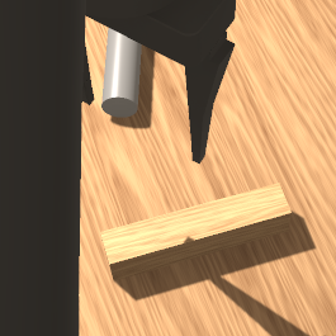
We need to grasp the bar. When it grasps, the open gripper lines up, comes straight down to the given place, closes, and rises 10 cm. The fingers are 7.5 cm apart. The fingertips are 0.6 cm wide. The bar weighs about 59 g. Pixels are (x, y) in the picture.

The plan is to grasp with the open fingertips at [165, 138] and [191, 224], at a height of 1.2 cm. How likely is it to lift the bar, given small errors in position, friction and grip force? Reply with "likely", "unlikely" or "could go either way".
unlikely
